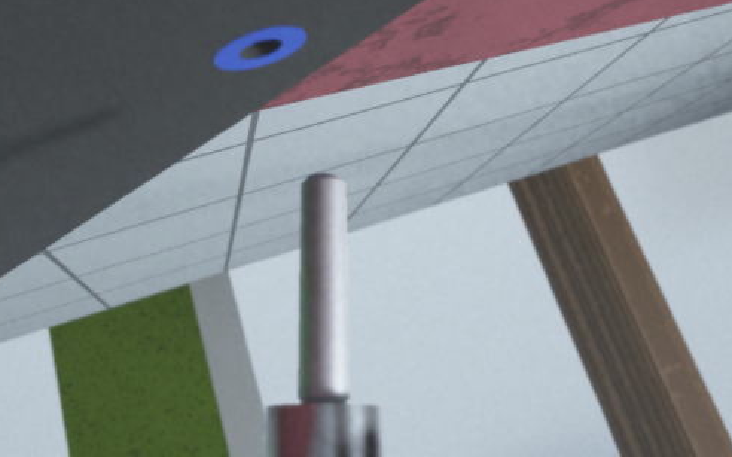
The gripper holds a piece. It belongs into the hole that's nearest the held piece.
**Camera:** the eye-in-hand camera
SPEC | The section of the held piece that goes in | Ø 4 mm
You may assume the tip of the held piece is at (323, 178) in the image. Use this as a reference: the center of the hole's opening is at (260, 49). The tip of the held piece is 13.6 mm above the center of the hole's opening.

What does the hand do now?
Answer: Swing the piece's rear end 17 degrees right and 8 degrees away from the camera, pivoting on its leading end. Shift the piece 2.0 mm left. Then slide it straight in.

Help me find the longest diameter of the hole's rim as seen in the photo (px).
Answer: 46 px

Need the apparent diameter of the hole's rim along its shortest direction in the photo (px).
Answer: 16 px

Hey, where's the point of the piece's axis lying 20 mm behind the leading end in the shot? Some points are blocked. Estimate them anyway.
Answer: (323, 437)

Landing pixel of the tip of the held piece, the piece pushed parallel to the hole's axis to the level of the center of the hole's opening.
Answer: (279, 41)

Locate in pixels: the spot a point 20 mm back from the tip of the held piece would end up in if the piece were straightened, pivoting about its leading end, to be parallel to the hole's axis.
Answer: (401, 422)
